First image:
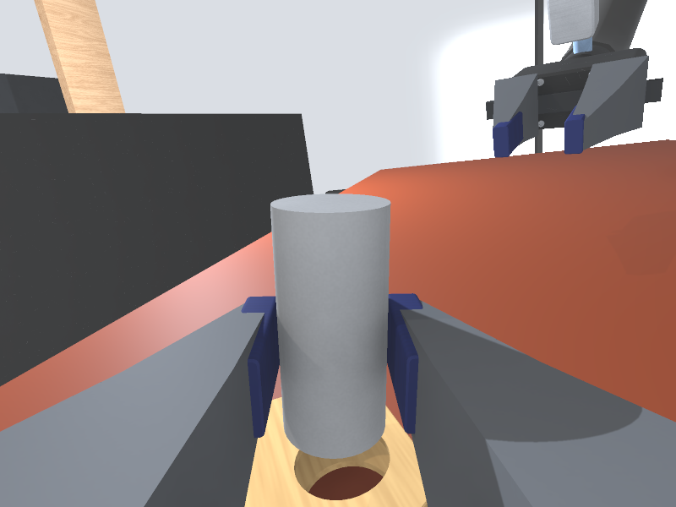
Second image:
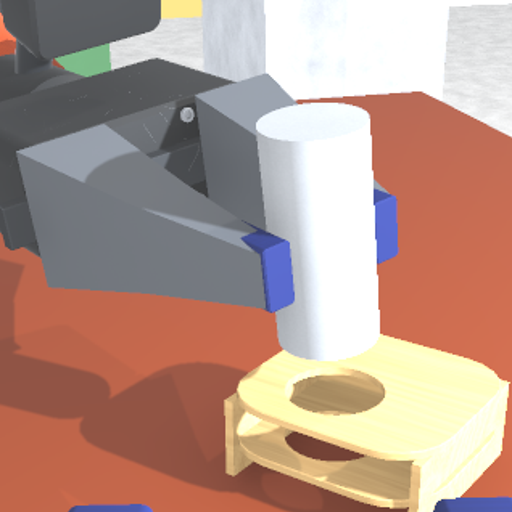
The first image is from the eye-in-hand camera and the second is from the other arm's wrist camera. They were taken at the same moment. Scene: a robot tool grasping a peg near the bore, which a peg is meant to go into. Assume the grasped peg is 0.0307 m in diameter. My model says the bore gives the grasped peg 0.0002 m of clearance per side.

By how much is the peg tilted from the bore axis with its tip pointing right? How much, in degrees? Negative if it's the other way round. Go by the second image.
5.1
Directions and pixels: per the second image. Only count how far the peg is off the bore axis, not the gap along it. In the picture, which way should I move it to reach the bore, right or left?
right
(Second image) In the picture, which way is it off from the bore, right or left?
left
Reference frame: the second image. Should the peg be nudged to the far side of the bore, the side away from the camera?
No
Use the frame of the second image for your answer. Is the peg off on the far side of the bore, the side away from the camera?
Yes
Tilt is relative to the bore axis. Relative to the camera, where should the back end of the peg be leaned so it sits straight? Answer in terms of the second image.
Away from the camera
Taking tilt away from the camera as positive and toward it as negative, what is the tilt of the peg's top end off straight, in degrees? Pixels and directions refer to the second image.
-4.8°
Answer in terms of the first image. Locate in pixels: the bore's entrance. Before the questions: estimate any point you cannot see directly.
(341, 458)
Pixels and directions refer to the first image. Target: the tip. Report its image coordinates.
(334, 419)
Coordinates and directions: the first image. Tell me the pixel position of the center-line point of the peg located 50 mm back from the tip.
(331, 262)
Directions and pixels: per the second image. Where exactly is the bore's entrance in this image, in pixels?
(335, 390)
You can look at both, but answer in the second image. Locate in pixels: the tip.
(328, 334)
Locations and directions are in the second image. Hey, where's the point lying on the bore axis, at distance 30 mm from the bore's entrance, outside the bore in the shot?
(337, 300)
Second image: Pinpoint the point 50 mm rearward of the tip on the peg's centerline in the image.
(316, 178)
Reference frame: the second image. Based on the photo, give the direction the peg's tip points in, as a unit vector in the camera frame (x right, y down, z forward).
[0.08, 0.84, 0.54]
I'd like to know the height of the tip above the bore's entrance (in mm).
17.8 mm
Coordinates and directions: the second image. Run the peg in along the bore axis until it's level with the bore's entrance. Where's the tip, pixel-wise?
(327, 386)
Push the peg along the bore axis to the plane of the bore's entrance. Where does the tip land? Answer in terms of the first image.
(342, 466)
